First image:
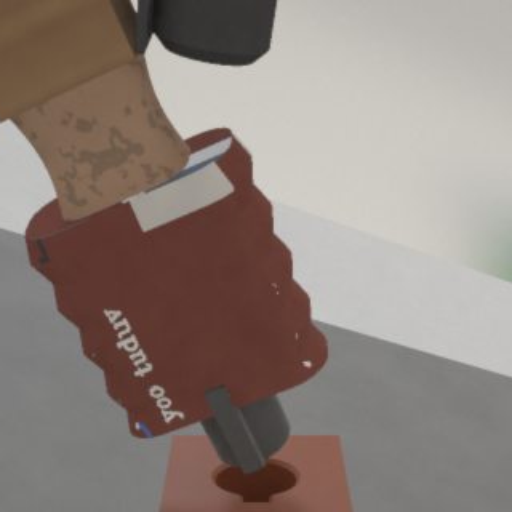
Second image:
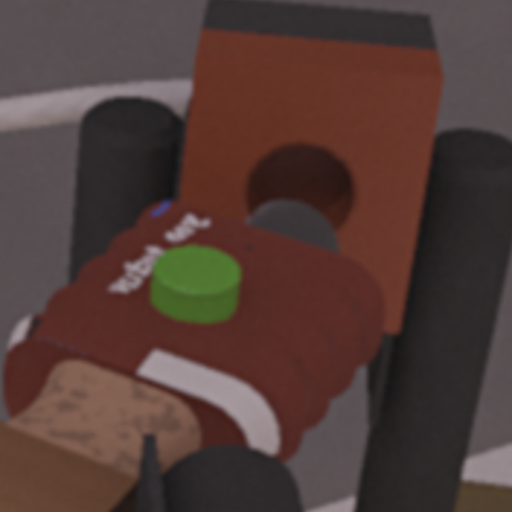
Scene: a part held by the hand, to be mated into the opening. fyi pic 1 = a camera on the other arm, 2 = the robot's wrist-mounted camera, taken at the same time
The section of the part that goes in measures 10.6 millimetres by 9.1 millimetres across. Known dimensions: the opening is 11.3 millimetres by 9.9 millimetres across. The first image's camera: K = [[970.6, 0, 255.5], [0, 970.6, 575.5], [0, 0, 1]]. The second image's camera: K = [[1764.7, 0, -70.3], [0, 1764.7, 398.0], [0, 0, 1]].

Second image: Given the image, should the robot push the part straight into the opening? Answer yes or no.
No. Swing the part's tail end 23° right and 8° closer to the camera, pivoting on its leading end. Shift the part 2.4 mm closer to the camera. Then slide it straight in.
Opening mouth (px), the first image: [256, 475]
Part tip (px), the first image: [255, 442]
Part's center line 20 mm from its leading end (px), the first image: [180, 292]
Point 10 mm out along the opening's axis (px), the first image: [256, 397]
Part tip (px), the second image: [294, 243]
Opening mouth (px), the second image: [299, 198]
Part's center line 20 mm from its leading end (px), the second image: [192, 350]
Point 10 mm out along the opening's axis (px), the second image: [298, 236]
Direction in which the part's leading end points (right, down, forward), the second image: [0.56, -0.50, 0.66]
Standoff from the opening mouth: 5.5 mm
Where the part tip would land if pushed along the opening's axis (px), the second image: [295, 222]
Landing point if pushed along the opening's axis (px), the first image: [255, 484]

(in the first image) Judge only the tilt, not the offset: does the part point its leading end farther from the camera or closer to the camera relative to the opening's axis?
Farther

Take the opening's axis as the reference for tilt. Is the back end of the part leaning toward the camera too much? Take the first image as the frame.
Yes
